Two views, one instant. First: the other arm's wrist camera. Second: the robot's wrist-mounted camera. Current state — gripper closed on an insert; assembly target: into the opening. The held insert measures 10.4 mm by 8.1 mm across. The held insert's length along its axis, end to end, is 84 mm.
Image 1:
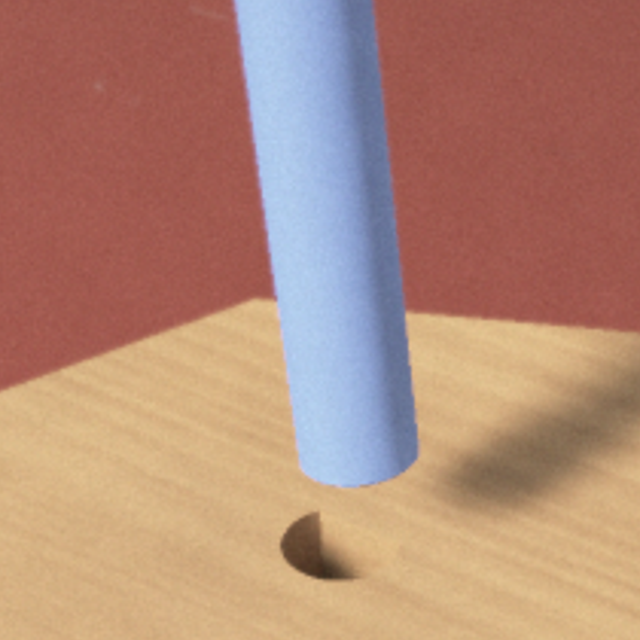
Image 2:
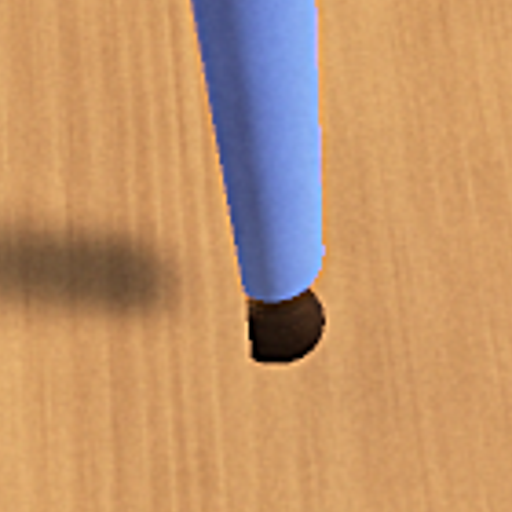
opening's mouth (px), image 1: (340, 543)
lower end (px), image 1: (360, 458)
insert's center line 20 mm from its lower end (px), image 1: (333, 243)
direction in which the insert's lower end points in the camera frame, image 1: [0.12, 0.83, 0.54]
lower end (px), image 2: (272, 254)
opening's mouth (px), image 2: (276, 320)
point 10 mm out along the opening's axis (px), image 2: (275, 276)
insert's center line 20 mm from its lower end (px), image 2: (263, 174)
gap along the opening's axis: 10.3 mm
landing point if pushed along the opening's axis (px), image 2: (273, 300)
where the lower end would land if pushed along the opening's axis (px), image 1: (362, 552)

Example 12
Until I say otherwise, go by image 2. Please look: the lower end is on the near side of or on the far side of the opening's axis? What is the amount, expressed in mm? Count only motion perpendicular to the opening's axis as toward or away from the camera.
2.4 mm to the far side

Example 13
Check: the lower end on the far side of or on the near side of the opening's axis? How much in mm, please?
2.4 mm to the far side

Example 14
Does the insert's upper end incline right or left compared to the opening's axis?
left

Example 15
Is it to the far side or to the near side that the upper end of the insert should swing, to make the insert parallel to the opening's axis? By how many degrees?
8 degrees to the far side

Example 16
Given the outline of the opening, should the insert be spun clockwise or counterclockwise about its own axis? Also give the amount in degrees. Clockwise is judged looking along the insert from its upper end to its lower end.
5 degrees counterclockwise

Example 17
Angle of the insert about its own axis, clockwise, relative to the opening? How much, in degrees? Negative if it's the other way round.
+5

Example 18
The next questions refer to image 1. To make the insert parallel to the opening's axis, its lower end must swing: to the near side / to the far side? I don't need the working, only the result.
far side
